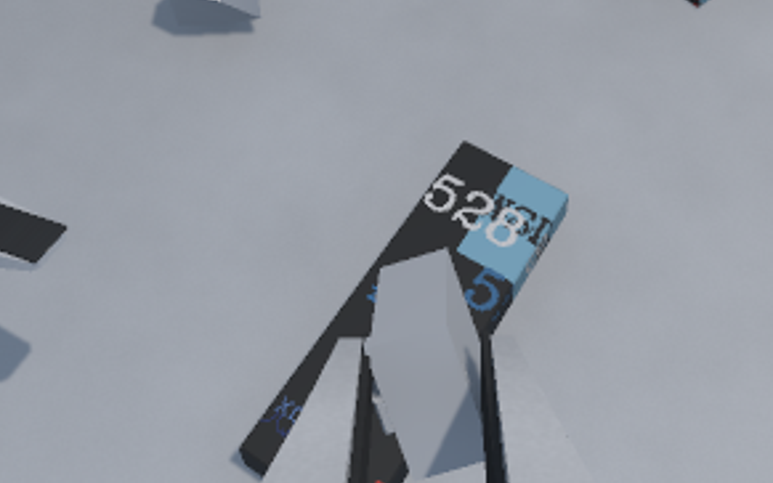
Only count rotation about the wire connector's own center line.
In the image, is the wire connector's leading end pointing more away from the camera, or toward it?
Away

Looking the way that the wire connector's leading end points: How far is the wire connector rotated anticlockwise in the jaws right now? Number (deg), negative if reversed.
+18.1

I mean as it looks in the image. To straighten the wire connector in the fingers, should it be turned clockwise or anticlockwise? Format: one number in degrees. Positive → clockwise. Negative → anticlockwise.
+18.1

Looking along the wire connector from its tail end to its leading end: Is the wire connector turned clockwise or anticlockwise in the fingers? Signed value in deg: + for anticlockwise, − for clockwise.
+18.1

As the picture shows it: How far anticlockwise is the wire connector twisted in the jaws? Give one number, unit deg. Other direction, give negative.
+18.1
